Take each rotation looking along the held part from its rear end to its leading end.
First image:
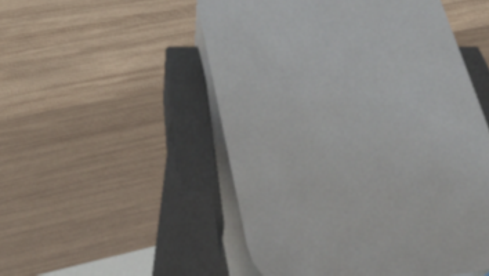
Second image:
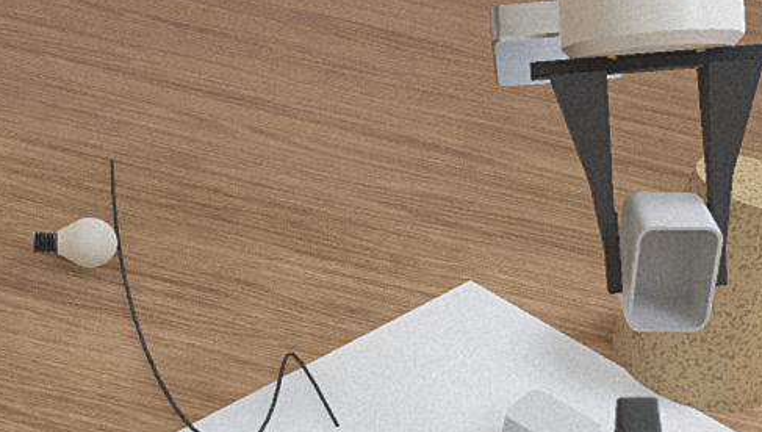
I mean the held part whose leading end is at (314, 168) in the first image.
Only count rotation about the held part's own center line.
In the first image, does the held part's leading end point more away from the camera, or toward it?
Away
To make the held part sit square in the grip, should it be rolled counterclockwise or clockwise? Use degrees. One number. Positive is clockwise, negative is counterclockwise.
7
